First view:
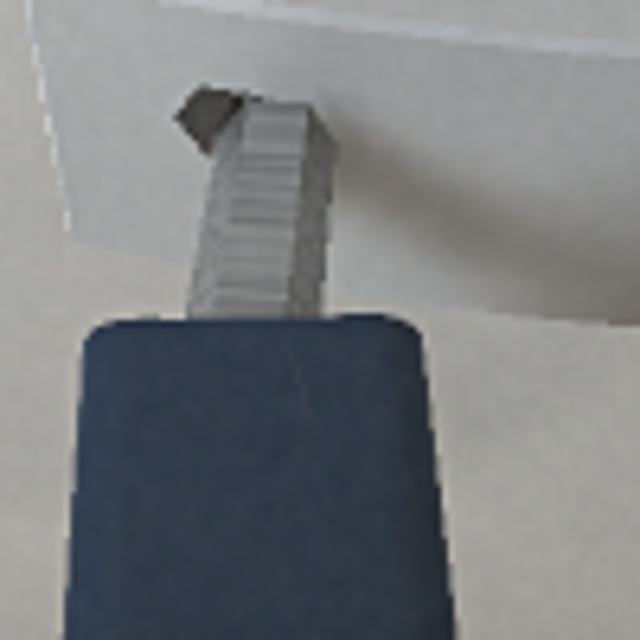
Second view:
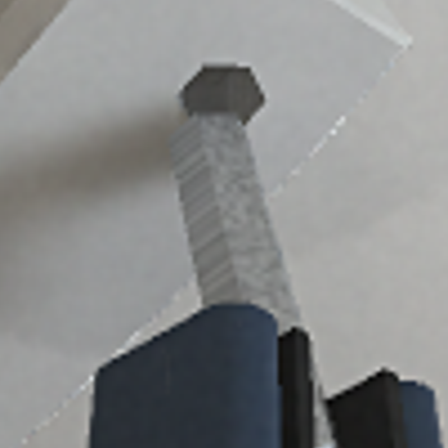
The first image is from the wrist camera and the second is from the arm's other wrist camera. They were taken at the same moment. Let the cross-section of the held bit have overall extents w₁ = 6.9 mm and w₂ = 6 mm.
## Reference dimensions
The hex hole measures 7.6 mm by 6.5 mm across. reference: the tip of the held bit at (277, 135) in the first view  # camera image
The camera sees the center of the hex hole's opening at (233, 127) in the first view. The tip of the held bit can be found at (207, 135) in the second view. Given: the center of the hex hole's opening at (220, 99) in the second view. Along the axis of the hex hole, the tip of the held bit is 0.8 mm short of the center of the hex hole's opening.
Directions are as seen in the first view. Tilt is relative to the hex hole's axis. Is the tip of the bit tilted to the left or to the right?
The tip is tilted to the left.

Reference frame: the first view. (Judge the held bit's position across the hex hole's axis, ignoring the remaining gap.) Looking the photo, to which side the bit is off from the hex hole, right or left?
Right

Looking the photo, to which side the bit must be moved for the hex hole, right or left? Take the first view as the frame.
Left

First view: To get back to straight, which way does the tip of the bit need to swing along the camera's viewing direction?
Toward the camera

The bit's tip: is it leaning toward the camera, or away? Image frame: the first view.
away

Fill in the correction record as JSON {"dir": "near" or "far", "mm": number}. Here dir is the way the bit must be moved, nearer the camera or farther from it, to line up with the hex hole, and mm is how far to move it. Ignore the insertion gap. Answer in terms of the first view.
{"dir": "far", "mm": 1.7}

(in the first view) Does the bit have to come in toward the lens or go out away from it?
out
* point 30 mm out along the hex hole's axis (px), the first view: (58, 537)
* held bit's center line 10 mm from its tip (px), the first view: (263, 245)
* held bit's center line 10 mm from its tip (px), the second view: (230, 228)
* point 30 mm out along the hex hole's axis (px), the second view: (313, 347)
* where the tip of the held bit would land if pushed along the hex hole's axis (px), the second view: (206, 130)
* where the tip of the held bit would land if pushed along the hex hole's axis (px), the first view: (281, 125)

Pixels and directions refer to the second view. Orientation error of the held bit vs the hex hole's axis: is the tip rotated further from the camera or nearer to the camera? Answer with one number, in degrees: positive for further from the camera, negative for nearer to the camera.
-13
